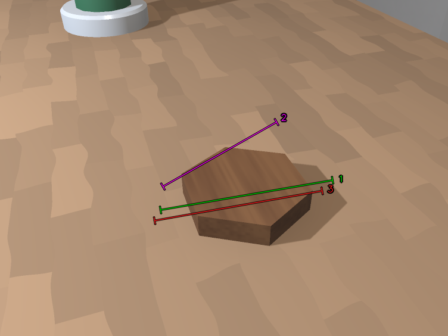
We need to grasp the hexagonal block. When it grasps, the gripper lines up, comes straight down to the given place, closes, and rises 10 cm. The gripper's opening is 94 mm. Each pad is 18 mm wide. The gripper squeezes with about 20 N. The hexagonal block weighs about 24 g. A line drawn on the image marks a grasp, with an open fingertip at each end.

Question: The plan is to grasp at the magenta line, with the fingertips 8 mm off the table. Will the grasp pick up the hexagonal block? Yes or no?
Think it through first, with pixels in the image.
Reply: Open fingertips: [162, 186] and [276, 122]
Way in: clear.
The fingers overlap it by 5 mm from their tips.
They only catch its edge, so the first finger pushes it aside.
Answer: No
